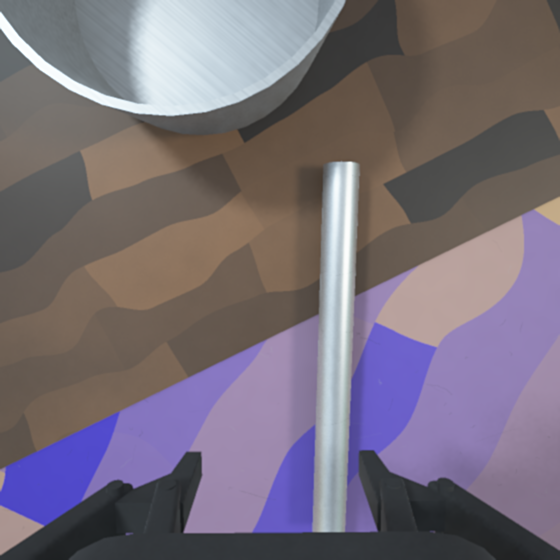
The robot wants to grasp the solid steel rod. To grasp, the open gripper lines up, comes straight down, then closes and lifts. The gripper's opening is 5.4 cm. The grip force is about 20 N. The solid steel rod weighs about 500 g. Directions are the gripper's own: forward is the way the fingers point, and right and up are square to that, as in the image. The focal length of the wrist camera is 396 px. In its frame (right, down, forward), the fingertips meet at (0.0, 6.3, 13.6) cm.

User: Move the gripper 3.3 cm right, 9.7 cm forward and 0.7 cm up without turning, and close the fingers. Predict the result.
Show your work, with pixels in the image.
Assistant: Open fingertips: (290, 357) and (381, 356)
Their height above the table: 0.3 cm
Way in: clear.
The fingers overlap it by 1.6 cm from their tips.
Width at the pads: 1.9 cm
Once gripped, the pads press on it head-on.
Weight: about 500 g
Center of mass: (334, 359), 0.0 cm horizontally from the middle of where it's gripped
The pads can hold that.
Answer: It's held firmly, and lifts cleanly.
